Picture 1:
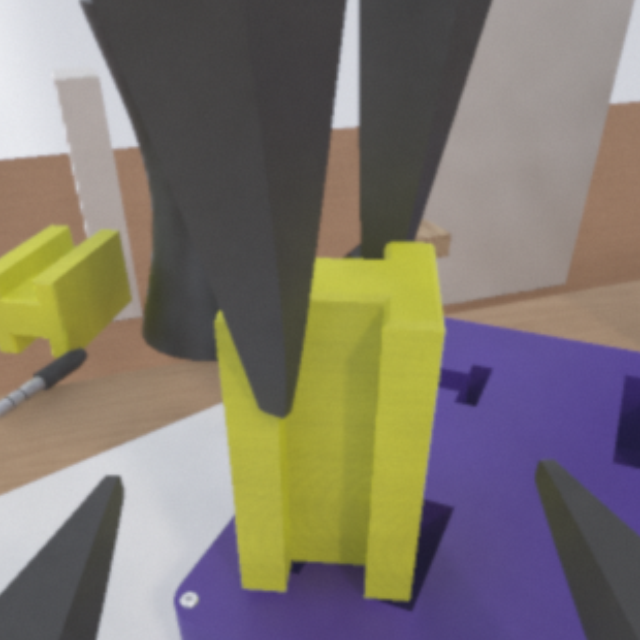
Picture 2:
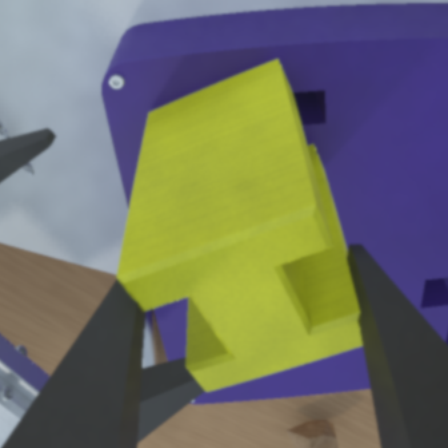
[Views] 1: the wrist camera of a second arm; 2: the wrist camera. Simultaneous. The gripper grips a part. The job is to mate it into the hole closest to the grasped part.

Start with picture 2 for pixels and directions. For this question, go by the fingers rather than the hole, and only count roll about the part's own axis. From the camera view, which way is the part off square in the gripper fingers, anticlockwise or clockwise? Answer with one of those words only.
anticlockwise
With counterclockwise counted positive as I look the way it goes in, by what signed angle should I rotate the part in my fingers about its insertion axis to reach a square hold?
-22°
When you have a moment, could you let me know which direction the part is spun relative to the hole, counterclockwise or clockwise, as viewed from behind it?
Counterclockwise
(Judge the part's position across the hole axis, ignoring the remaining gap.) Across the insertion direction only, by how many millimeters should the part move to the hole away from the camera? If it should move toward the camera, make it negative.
+6.7 mm
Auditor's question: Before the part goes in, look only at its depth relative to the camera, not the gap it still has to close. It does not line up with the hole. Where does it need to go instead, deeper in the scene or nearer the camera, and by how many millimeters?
Deeper in the scene, 6.7 mm
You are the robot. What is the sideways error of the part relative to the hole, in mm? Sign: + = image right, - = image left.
-5.8 mm
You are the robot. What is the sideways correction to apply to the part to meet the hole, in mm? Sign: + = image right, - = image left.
+5.8 mm
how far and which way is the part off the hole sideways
5.8 mm left
